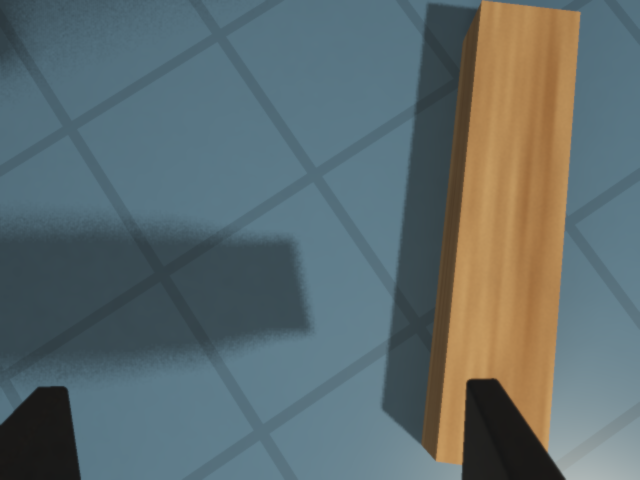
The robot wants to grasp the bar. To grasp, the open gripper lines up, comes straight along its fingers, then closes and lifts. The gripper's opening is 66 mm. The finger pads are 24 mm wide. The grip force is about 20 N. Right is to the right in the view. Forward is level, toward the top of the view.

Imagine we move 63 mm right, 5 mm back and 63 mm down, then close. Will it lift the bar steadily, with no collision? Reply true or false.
true

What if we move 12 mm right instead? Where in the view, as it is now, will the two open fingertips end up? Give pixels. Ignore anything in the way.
(147, 447) and (535, 441)
